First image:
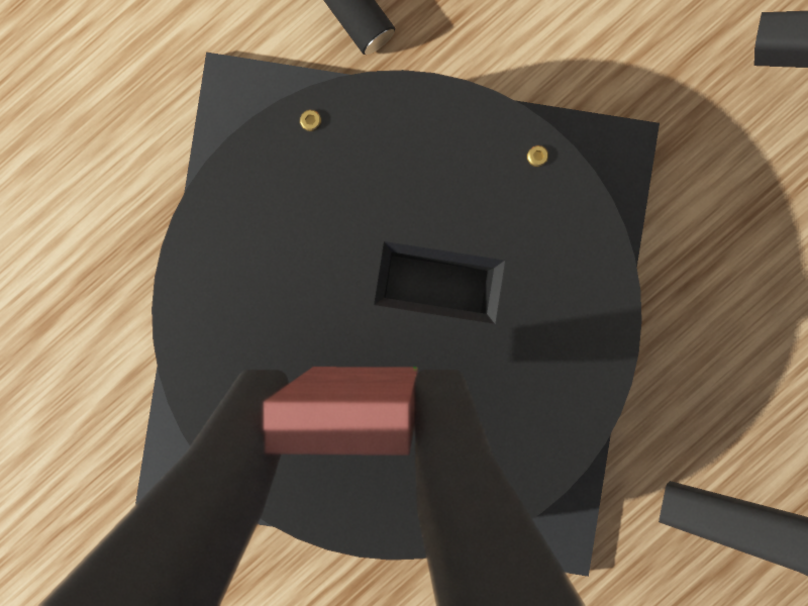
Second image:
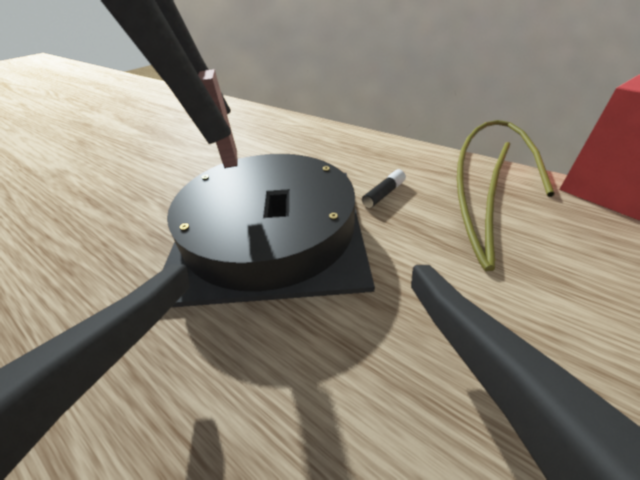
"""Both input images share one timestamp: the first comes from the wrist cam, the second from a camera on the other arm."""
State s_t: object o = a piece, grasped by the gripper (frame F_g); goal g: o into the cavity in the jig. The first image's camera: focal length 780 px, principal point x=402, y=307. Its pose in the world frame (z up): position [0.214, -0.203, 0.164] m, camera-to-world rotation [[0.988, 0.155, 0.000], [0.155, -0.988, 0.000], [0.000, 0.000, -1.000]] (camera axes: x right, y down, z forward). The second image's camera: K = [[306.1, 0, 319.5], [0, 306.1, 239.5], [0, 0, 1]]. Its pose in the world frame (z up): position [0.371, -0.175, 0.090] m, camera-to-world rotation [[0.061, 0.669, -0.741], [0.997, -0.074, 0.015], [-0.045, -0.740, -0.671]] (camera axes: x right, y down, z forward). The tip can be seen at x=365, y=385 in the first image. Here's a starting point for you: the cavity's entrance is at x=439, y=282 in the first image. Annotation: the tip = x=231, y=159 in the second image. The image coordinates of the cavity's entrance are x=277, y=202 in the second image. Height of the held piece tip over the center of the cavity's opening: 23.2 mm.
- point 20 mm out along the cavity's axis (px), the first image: x=444, y=279
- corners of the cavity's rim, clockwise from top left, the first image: x=391, y=251, x=495, y=267, x=487, y=314, x=383, y=297
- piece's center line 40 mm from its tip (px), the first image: x=339, y=423
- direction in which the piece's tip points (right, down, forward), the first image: [0.05, -0.04, 1.00]
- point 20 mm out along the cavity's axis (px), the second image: x=271, y=172
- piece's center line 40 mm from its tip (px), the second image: x=208, y=83
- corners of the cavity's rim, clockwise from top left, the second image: x=269, y=192, x=286, y=191, x=285, y=214, x=266, y=216
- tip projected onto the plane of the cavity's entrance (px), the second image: x=240, y=194
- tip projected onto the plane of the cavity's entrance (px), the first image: x=370, y=375
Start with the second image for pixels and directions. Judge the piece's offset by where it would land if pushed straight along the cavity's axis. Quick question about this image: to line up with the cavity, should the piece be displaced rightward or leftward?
It should be displaced rightward.
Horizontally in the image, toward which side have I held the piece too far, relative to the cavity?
The left.
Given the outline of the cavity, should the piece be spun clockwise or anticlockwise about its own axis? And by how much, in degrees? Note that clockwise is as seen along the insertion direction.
clockwise, 9°
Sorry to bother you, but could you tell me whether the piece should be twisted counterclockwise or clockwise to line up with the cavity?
Clockwise
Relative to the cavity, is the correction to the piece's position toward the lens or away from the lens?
Toward the lens
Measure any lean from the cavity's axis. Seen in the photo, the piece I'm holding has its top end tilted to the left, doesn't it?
Yes
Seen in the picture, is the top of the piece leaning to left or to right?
left
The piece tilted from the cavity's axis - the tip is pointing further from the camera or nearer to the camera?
nearer
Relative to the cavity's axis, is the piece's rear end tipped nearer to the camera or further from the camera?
further
